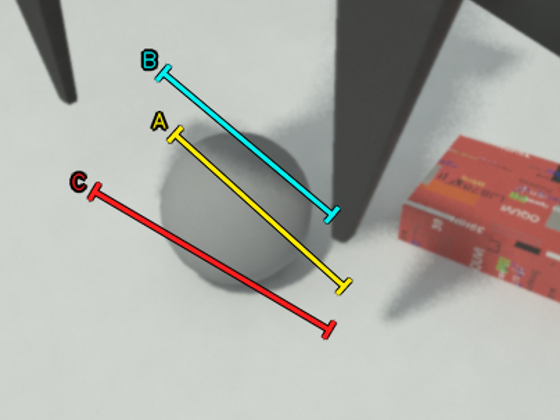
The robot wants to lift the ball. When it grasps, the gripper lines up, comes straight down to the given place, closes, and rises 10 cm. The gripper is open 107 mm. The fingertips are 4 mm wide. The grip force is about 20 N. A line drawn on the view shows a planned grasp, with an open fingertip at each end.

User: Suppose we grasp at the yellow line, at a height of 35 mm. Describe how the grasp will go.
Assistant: It's held firmly, and lifts cleanly.
